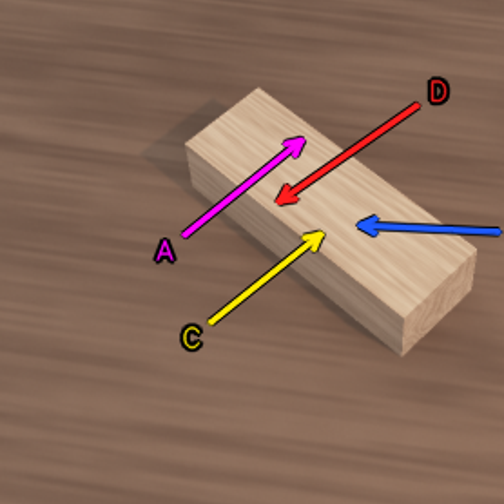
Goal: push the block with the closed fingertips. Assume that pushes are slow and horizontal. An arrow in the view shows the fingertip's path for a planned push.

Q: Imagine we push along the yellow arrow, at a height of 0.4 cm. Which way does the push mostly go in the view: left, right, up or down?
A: right

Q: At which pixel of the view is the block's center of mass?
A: [326, 216]

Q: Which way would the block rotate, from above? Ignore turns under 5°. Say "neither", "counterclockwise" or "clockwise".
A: neither
